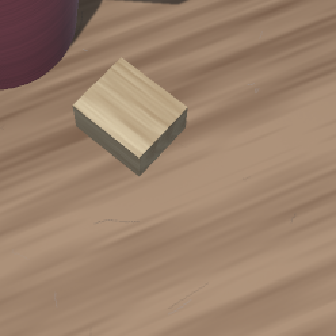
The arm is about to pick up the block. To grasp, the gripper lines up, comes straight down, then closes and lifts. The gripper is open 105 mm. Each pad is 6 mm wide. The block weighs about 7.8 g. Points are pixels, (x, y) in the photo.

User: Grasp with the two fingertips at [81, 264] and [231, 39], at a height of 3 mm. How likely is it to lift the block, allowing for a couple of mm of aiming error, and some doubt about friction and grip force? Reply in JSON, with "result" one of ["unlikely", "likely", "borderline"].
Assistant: {"result": "borderline"}
